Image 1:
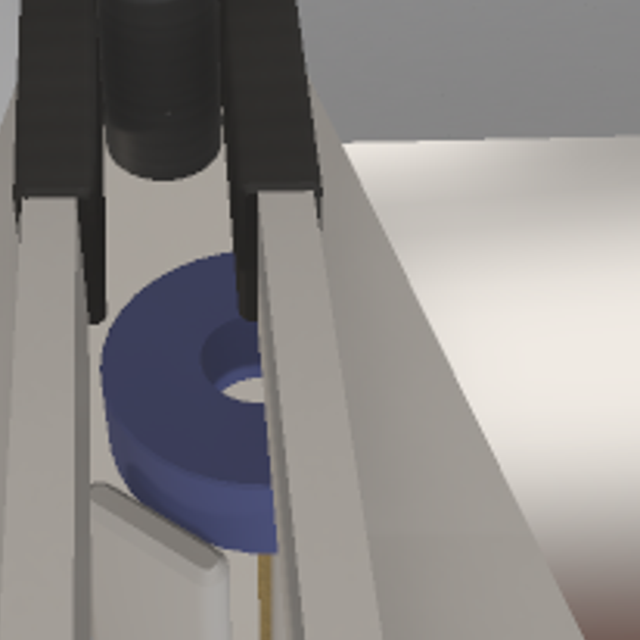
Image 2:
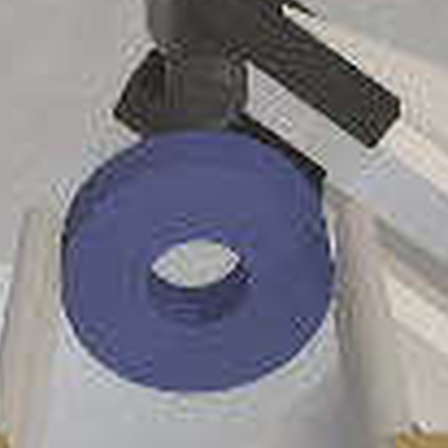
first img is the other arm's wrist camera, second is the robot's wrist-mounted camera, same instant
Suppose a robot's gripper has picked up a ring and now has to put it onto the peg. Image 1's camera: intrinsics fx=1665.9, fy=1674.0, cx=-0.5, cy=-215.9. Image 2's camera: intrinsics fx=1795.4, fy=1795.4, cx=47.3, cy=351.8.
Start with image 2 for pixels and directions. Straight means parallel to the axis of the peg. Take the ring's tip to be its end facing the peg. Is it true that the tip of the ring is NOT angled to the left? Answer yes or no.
no

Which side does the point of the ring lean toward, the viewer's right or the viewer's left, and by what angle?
The viewer's left, 3°

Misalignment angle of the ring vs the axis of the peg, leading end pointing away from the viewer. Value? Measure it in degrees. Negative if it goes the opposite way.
-6

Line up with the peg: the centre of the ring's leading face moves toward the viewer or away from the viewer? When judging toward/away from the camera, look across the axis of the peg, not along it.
Toward

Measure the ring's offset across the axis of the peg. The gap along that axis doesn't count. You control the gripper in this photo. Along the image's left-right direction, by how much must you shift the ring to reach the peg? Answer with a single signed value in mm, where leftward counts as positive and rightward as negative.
-1.6 mm
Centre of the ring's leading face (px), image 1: (259, 357)
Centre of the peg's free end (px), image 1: (164, 156)
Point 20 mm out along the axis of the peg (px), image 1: (172, 316)
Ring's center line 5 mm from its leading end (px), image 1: (263, 398)
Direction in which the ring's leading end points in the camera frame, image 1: [-0.13, -0.90, -0.42]
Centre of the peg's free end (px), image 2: (206, 100)
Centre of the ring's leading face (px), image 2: (193, 245)
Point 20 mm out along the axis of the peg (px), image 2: (207, 170)
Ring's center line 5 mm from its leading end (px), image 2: (195, 270)
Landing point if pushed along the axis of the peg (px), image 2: (193, 165)
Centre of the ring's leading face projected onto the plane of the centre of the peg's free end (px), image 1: (258, 183)
